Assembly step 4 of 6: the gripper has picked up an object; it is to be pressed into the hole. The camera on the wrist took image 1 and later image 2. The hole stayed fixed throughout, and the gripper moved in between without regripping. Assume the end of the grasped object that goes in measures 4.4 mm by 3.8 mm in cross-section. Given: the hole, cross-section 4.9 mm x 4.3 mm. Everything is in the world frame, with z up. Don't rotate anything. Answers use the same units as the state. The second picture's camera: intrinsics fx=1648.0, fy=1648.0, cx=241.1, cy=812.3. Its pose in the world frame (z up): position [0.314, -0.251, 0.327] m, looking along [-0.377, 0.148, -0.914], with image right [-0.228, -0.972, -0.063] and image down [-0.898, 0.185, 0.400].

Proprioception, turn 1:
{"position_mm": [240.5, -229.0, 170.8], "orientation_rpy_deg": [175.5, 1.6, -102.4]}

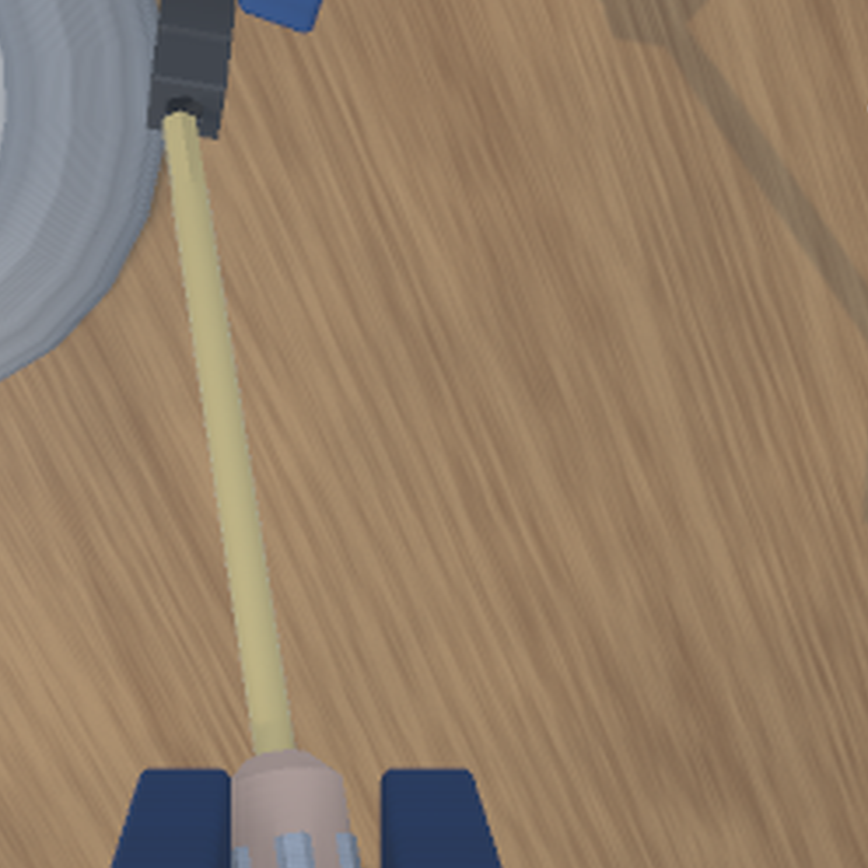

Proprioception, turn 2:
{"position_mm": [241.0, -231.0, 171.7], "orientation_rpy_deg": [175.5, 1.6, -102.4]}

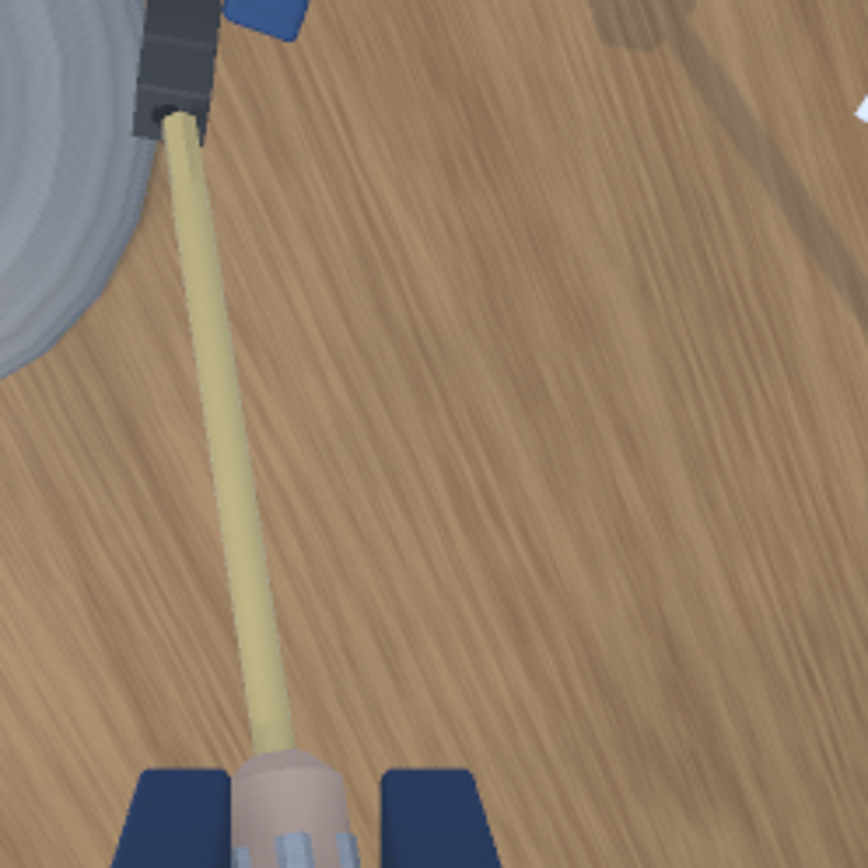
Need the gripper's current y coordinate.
-231.0 mm
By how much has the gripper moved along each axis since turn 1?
[0.5, -2.0, 0.9]
